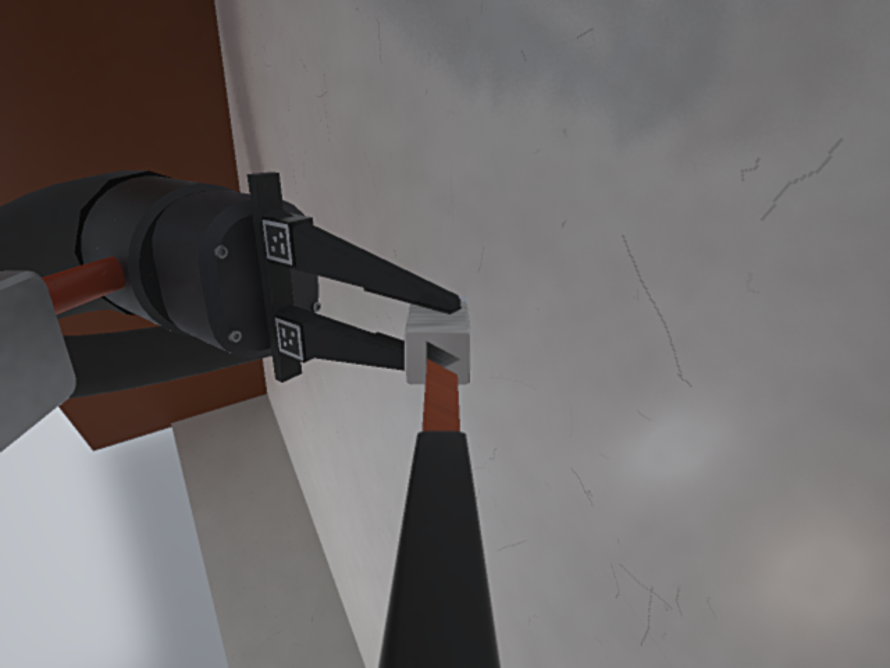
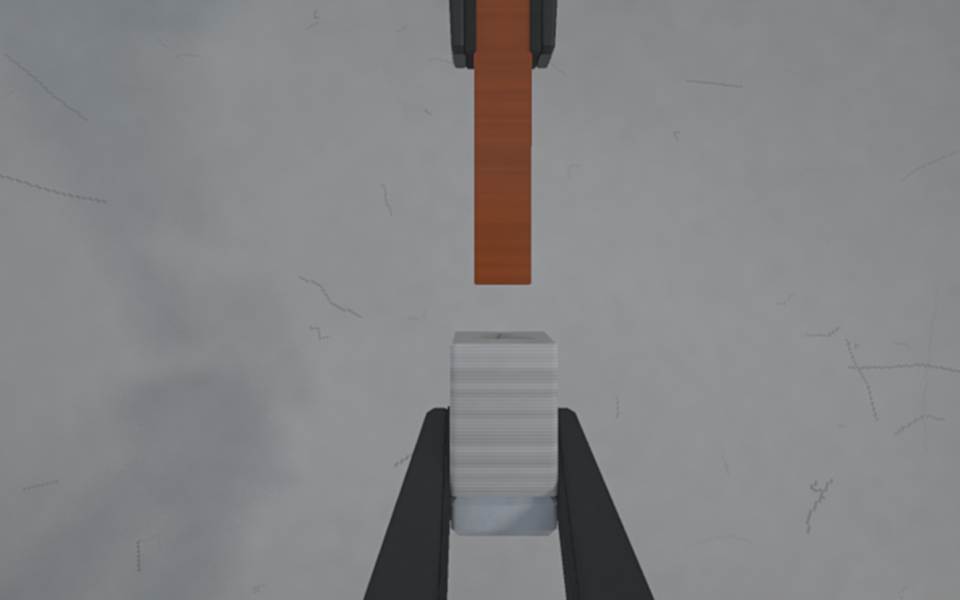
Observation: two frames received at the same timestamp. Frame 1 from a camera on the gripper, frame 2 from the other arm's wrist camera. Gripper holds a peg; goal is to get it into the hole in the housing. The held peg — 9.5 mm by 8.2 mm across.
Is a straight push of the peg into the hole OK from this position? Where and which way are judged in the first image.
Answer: Yes. It's lined up and straight, so slide it straight in.
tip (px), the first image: (437, 374)
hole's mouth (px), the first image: (437, 359)
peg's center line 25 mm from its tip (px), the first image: (435, 427)
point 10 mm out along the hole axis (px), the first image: (437, 375)
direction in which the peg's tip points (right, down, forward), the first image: [0.02, -0.39, 0.92]
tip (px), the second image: (501, 284)
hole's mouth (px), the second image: (501, 336)
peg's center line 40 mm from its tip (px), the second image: (502, 46)
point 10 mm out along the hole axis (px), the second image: (501, 278)
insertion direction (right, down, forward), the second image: [0.00, 1.00, 0.04]
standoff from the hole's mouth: 9 mm
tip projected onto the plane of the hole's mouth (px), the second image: (501, 336)
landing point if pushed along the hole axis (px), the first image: (437, 359)
